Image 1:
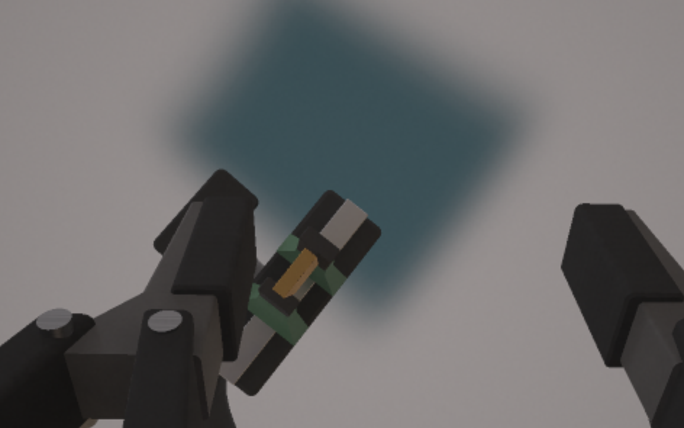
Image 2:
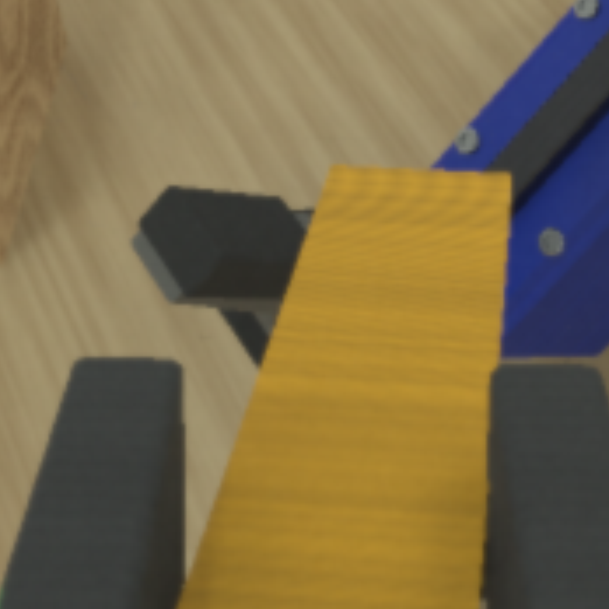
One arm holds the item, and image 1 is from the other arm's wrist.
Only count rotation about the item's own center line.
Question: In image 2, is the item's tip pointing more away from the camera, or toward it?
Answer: away
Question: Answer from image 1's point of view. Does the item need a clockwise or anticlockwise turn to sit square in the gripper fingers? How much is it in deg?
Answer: 0°
